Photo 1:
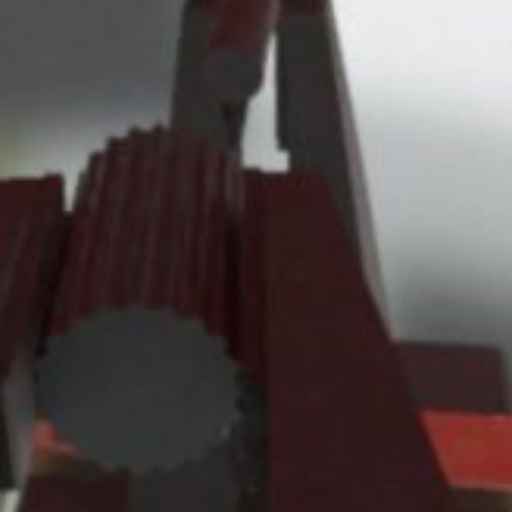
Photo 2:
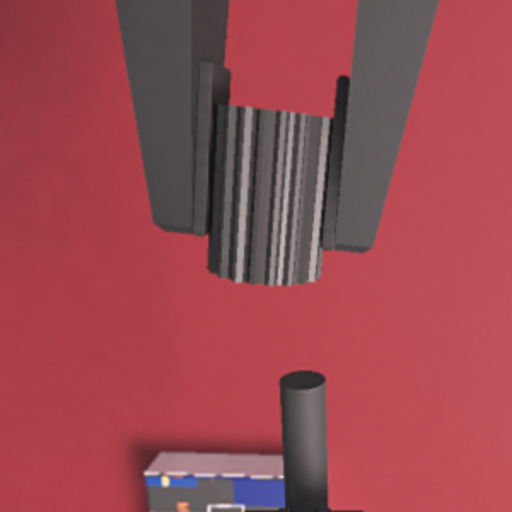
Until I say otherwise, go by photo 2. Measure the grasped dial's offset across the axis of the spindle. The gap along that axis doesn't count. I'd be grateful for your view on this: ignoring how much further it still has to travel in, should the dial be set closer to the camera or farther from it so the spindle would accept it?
farther
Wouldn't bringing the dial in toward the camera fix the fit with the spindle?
No
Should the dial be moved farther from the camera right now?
Yes
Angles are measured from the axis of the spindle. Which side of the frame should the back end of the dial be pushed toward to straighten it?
Left
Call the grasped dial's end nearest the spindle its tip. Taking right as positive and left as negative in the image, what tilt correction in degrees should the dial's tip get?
7°
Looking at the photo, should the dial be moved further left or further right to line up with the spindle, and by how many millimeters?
Further right, 5 mm
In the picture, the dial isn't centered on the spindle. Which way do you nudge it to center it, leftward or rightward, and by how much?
Rightward, 5 mm
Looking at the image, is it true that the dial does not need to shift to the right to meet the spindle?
No
